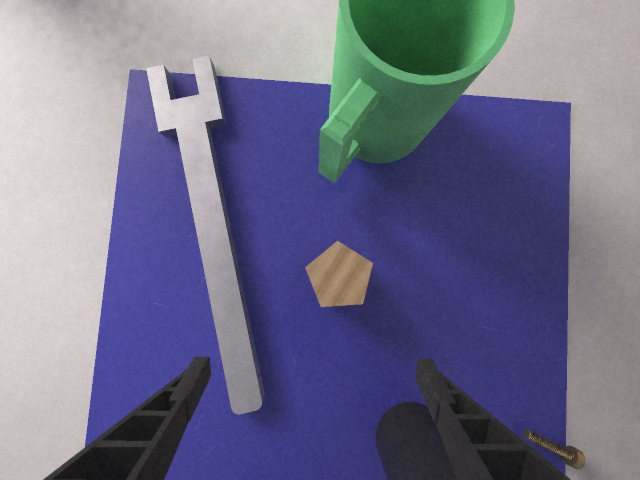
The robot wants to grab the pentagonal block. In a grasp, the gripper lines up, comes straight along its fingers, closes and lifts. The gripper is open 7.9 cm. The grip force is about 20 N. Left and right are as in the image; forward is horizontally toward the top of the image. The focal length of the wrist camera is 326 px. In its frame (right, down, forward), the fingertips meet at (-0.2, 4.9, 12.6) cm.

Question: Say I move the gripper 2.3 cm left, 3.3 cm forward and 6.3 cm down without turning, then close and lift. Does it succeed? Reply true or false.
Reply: false
